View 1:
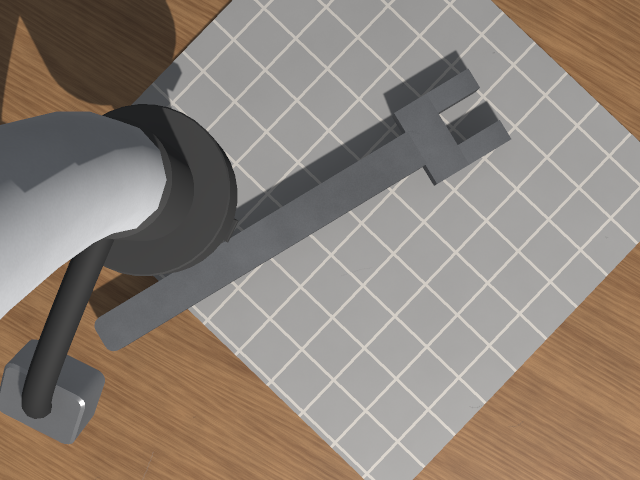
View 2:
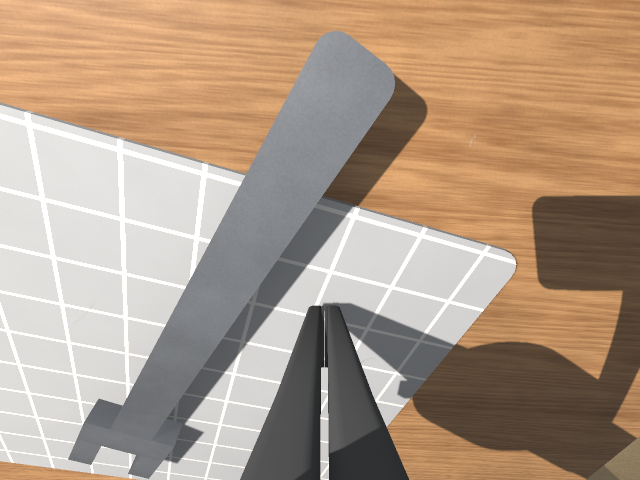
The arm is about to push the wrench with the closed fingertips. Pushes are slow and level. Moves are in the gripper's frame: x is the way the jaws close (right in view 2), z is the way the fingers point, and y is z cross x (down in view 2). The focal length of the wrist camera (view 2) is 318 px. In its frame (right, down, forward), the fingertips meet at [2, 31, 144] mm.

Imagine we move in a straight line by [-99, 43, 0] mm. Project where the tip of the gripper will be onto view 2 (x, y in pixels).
[138, 367]

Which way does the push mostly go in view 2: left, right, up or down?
left

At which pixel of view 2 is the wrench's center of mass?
[176, 357]

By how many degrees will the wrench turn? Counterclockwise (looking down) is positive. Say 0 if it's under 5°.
0

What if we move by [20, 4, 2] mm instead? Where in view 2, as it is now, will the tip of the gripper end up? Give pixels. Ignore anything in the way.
[367, 310]
